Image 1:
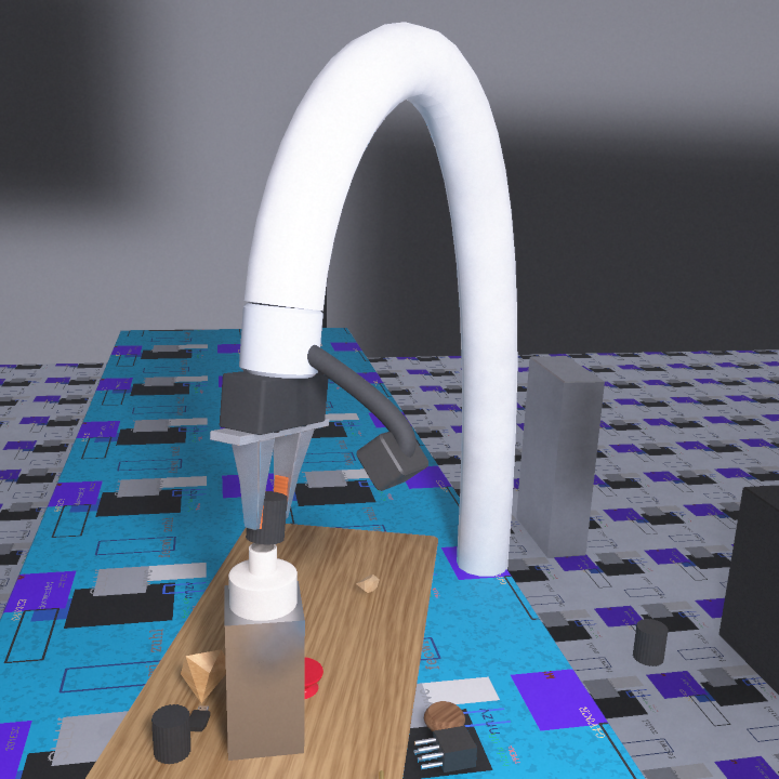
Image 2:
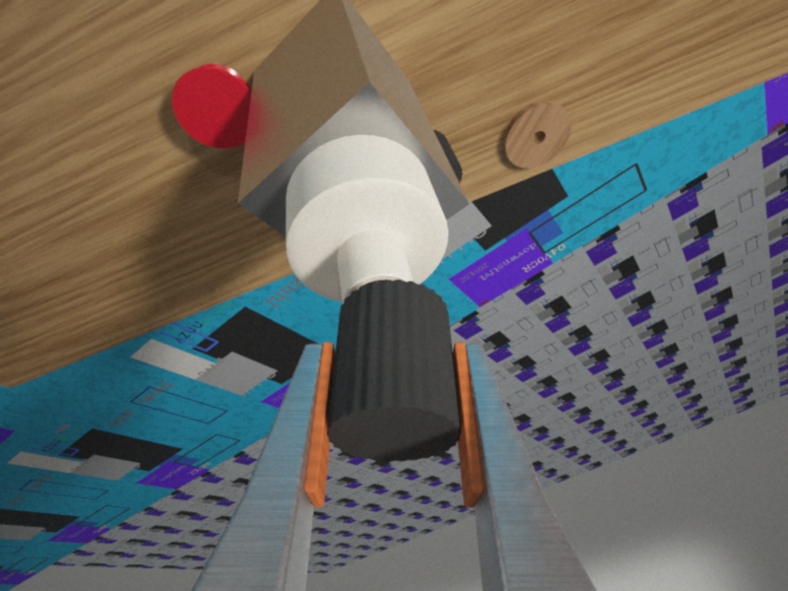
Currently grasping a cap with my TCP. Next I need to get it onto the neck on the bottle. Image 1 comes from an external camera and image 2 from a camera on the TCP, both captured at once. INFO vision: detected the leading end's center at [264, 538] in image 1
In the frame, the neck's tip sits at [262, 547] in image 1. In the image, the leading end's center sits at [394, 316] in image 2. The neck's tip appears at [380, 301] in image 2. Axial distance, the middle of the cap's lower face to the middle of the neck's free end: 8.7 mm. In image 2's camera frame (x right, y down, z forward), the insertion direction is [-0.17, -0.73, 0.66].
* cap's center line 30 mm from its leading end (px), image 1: [268, 497]
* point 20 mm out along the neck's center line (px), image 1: [262, 521]
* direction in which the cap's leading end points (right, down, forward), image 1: [-0.09, 0.99, 0.13]
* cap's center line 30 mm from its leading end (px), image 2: [394, 432]
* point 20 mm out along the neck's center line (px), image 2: [392, 363]
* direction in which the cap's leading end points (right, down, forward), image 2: [0.00, -0.75, 0.66]
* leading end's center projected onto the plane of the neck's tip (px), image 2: [388, 290]
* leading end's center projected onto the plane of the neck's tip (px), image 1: [265, 549]
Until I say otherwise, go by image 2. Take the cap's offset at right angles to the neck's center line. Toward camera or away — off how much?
3.3 mm toward the camera.
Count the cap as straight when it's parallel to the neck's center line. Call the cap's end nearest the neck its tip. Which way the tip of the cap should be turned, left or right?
It should be turned to the left.
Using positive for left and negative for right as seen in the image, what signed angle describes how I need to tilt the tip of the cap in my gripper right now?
9.9°
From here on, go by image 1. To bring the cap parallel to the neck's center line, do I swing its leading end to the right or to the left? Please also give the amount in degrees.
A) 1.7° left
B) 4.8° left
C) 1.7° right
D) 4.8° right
D
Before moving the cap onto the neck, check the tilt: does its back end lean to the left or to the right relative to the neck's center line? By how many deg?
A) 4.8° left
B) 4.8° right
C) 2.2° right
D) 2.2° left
B
